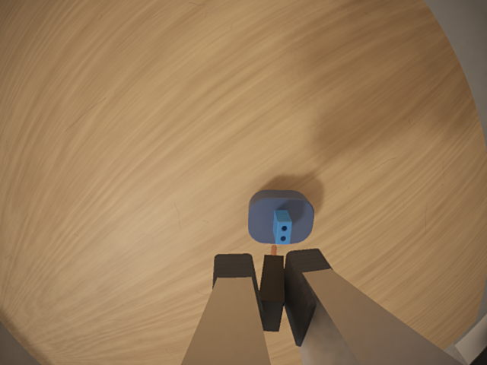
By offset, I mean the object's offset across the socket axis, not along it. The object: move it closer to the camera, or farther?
Farther
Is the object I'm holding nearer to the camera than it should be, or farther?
It's nearer than it should be.
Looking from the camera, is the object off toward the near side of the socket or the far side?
Near side
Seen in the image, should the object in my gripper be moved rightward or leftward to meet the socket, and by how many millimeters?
Rightward, 6 mm
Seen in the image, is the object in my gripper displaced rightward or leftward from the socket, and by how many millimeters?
Leftward, 6 mm
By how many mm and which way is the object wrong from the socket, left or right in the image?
6 mm left
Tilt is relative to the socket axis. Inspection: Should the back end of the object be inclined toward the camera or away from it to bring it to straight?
The back end should be inclined 5° away from the camera.
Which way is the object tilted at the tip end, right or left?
Right
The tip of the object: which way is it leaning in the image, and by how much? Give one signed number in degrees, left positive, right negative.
-6°
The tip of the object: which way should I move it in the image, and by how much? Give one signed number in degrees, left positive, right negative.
6°
